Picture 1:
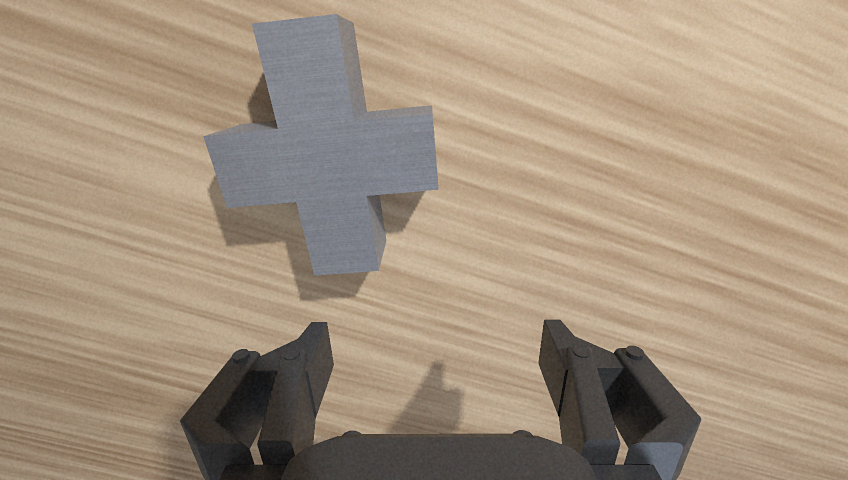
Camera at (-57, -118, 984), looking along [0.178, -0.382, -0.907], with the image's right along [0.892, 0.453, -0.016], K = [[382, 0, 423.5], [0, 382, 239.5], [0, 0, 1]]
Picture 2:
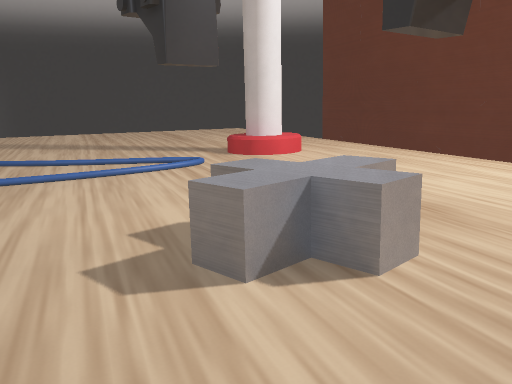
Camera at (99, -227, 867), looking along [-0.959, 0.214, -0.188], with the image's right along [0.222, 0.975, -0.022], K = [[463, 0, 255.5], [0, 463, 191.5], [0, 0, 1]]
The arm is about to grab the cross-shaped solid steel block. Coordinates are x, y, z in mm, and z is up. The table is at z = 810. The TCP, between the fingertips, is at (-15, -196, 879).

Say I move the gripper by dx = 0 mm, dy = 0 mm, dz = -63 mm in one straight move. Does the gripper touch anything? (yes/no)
yes
